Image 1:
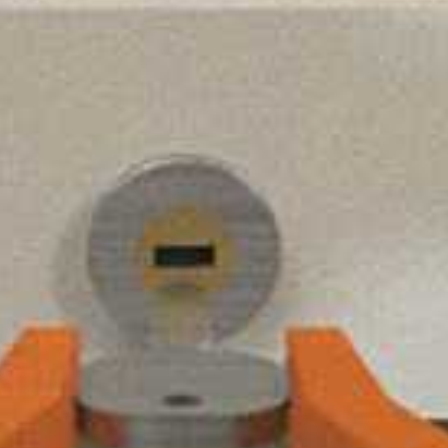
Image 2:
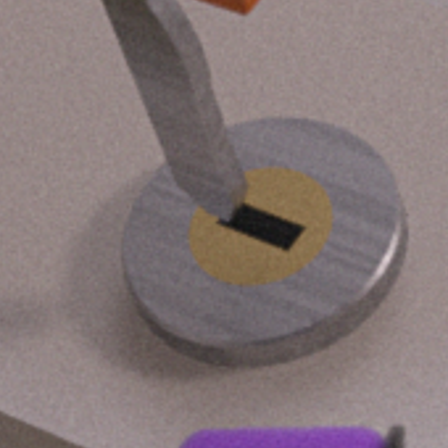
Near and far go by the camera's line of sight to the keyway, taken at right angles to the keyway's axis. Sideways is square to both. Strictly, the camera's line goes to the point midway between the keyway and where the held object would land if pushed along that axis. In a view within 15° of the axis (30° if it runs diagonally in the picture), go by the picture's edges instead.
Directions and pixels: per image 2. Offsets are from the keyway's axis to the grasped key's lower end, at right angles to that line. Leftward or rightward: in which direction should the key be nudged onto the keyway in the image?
Rightward
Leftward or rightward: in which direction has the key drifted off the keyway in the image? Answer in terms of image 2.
Leftward
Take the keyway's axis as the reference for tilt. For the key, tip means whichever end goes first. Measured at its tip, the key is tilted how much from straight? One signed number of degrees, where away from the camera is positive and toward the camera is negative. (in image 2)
-2°
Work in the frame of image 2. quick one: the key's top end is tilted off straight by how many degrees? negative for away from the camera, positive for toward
-2°
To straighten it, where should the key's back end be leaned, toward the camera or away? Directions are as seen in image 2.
It should be leaned toward the camera.
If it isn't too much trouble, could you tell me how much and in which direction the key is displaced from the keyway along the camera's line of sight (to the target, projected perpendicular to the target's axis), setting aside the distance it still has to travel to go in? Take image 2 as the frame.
2.0 mm toward the camera
